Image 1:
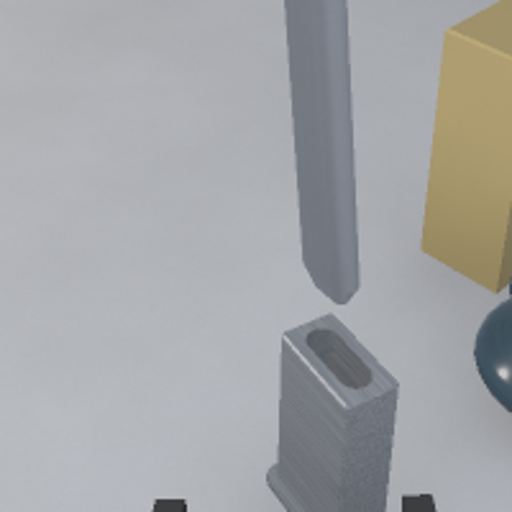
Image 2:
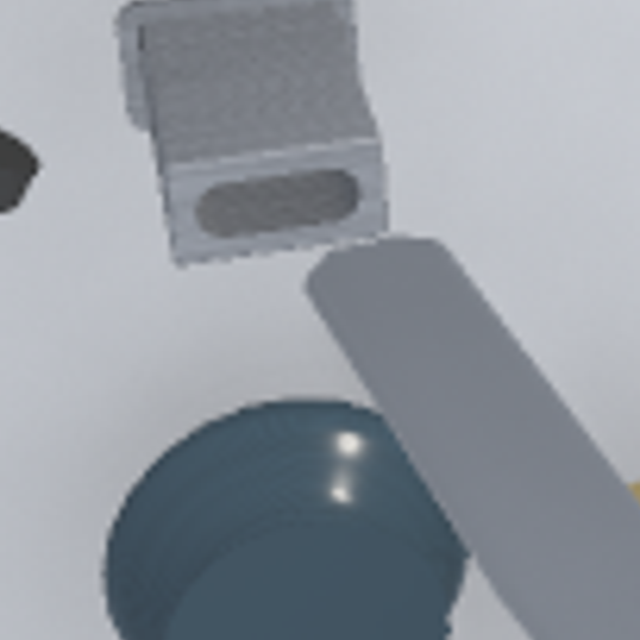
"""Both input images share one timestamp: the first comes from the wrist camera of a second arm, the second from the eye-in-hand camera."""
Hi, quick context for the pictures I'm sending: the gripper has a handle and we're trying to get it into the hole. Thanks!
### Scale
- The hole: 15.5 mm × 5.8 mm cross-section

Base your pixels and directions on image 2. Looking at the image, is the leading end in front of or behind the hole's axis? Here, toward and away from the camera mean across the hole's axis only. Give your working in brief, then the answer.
Image 2: leading end at (366, 254), hole at (278, 203)
Image 1: leading end at (331, 292), hole at (339, 357)
Let g be the gap along the axis, d the offset away from image 2's camera, and s the offset to the right in image 2
s ≈ 6.4 mm
In image 2 it looks 6.8 mm out along the axis: 0.45 g + 0.89 d - 0.02 s = 6.8
In image 1 it looks 10.7 mm out along the axis: 0.72 g + 0.5 d + 0.49 s = 10.7
Solving: g = 7.9 mm, d = 3.8 mm
Answer: behind
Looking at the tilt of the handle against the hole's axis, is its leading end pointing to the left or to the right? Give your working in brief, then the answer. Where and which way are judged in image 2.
Leading end at (366, 254)
50 mm back along its center line: (541, 507)
If it were straight, that would be at (452, 535)
The difference has a component of 93.7 px to the right
At about 12.81 px/mm, that's 93.7 / 12.81 = 7.3 mm
Its back end leans asin(7.3 / 50) = 8° that way, so its leading end points to the left
Answer: left
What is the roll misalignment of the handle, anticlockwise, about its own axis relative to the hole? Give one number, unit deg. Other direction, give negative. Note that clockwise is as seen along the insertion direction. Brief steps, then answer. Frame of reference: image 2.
Across its leading end, its midline runs from (322, 264) to (409, 244)
Matched to the hole, that would run from (322, 264) to (409, 244)
So it's rolled about 0°
Answer: 0
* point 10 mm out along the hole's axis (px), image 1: (341, 313)
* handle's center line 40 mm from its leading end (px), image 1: (319, 77)
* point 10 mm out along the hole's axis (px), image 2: (290, 249)
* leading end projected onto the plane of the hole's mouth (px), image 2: (354, 218)
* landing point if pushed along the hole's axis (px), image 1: (329, 327)
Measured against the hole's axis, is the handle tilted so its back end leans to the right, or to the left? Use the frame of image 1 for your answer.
left
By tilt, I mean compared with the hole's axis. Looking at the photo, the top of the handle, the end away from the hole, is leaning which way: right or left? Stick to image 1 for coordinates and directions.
left
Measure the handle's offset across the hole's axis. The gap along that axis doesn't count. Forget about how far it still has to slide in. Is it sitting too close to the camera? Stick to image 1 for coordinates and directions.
No
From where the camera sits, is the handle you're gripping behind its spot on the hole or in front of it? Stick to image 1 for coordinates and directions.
Behind
